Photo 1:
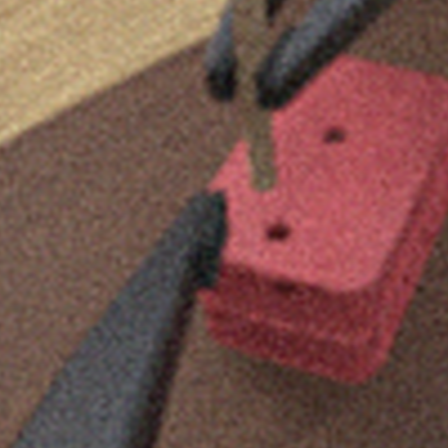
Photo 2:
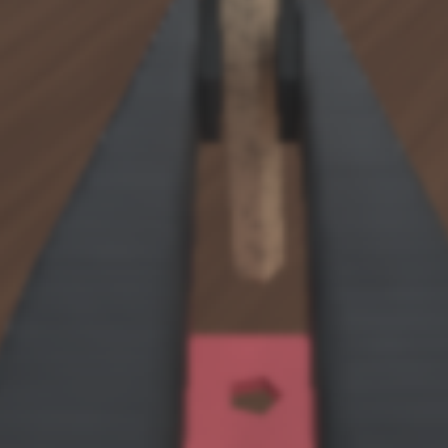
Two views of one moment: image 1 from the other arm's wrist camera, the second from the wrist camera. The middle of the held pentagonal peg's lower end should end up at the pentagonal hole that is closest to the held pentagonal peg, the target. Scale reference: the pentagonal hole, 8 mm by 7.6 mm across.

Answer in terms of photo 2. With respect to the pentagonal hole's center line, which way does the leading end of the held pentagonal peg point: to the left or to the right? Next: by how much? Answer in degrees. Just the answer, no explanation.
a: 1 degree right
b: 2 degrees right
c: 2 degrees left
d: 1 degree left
b
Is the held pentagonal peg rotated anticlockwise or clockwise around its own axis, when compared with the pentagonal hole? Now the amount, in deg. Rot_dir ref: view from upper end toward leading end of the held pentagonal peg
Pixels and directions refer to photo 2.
Hard to tell from this view: probably between 4 degrees clockwise and 25 degrees anticlockwise. A closer look or another angle would help.
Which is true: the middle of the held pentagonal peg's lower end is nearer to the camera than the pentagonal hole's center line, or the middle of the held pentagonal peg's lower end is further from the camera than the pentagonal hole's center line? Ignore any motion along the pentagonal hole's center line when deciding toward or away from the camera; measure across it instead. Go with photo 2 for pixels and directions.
further
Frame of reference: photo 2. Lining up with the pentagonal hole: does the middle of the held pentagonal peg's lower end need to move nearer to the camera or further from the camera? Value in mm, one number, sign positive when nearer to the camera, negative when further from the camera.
3.9
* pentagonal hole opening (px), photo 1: (278, 231)
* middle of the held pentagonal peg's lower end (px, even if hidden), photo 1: (263, 185)
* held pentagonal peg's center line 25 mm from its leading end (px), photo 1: (255, 107)
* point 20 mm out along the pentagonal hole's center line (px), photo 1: (270, 176)
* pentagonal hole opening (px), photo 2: (254, 395)
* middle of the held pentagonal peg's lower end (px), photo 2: (256, 266)
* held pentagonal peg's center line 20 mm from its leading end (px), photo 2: (252, 145)
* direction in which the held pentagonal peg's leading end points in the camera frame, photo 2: [0.03, 0.85, 0.53]
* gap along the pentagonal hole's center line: 20.6 mm
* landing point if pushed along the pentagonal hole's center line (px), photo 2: (256, 375)
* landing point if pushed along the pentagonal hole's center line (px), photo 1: (271, 242)
